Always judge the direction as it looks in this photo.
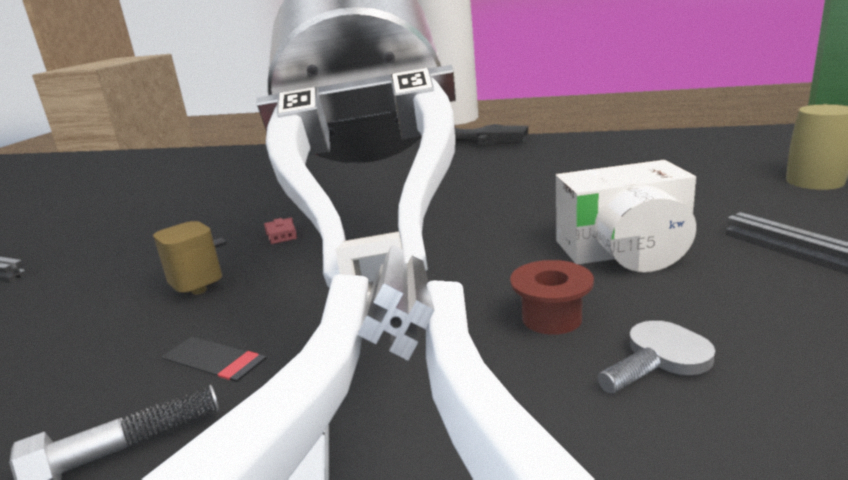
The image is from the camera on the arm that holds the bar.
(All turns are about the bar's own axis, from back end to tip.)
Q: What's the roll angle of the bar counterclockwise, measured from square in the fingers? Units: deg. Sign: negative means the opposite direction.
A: -24.0
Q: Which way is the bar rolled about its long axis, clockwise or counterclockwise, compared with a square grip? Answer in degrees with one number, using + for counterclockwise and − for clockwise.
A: -24.0
